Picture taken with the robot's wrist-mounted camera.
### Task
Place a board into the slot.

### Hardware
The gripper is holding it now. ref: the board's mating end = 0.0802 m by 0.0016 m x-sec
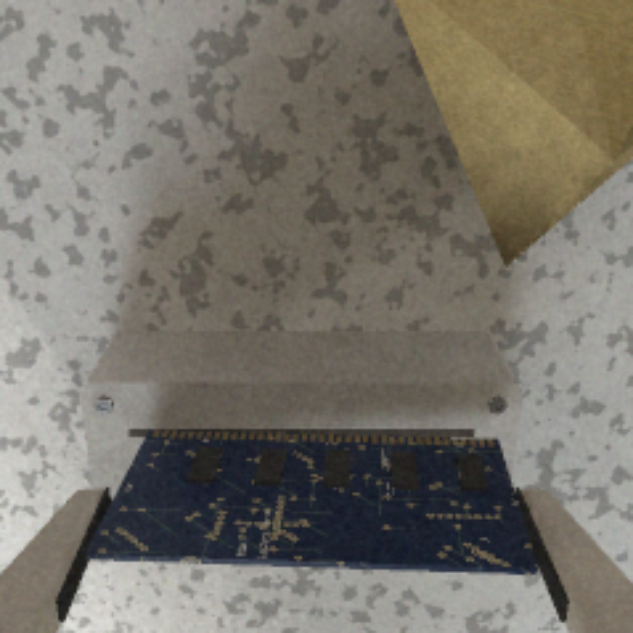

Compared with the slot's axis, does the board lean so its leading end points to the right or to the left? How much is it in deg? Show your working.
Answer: Leading end at (322, 437)
50 mm back along its center line: (308, 561)
If it were straight, that would be at (324, 560)
The difference has a component of 16.4 px to the left
At about 5.63 px/mm, that's 16.4 / 5.63 = 2.9 mm
Its rear end leans asin(2.9 / 50) = 3° that way, so its leading end points to the right
Answer: right, 3°

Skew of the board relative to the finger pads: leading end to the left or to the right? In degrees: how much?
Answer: right, 3°

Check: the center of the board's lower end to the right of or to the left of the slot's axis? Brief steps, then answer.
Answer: Leading end at (322, 437), slot at (301, 432)
Gap along the axis ≈ 2.5 mm
Pushed straight in, it lands at (321, 432)
Its miss has a component of 20.2 px to the right
Scale that way ≈ 4.3 px/mm
Offset = 20.2 / 4.3 = 4.7 mm
Answer: right

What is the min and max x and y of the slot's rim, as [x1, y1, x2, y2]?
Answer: [134, 429, 469, 436]

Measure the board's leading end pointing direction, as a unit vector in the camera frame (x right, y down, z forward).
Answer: [0.06, -0.47, 0.88]

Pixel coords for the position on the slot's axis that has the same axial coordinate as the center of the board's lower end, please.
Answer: (301, 437)
